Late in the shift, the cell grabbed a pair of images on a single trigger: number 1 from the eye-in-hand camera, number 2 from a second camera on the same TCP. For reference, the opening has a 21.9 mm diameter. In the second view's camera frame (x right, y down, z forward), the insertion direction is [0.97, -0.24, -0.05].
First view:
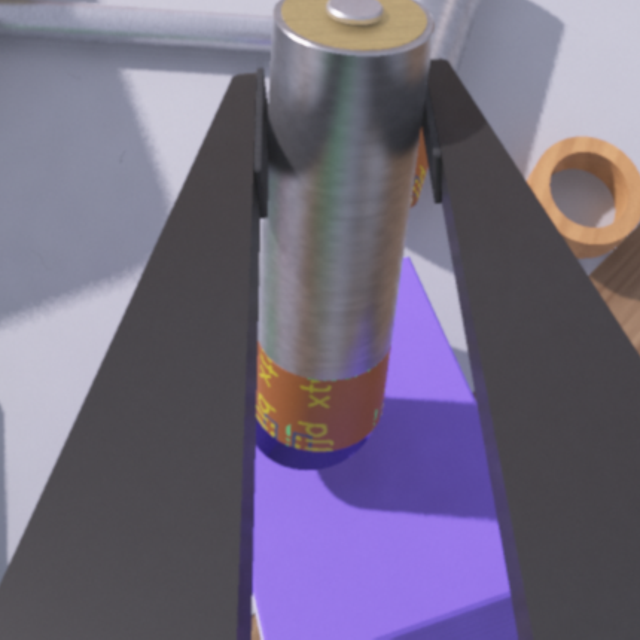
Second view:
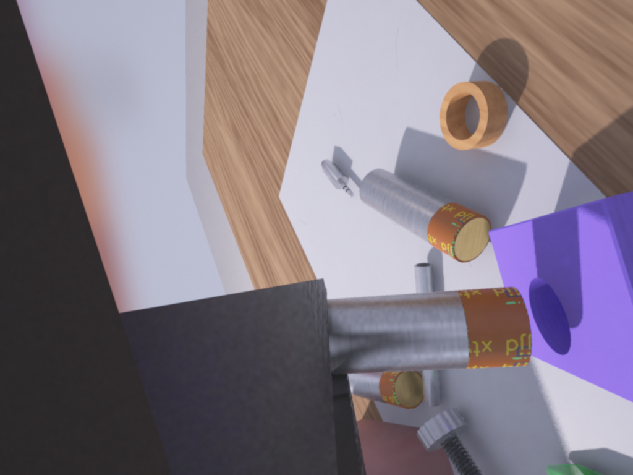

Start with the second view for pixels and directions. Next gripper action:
Swing the held battery's back end 10° toward the bottom of the picture and 2° nearer to the camera, pivoting on its tip. Move the held battery 0.7 mm toward the top of the picture and 5.5 mm further from the camera. Then push it straight in.

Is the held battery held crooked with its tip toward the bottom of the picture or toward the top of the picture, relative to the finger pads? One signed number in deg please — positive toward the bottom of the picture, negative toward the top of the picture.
8
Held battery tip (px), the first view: [318, 400]
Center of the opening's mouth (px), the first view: [312, 413]
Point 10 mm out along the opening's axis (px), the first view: [308, 376]
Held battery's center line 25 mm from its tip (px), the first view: [329, 281]
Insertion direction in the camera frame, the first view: [0.03, 0.81, 0.59]
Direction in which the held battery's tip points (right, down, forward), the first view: [-0.11, 0.87, 0.48]
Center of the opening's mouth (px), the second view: [548, 315]
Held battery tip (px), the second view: [519, 325]
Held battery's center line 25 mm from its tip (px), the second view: [424, 330]
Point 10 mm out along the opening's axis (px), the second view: [512, 324]
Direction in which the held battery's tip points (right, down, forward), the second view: [0.99, -0.09, -0.14]
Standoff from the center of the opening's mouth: 10.3 mm
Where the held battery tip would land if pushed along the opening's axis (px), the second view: [557, 316]
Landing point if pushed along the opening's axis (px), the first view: [323, 439]
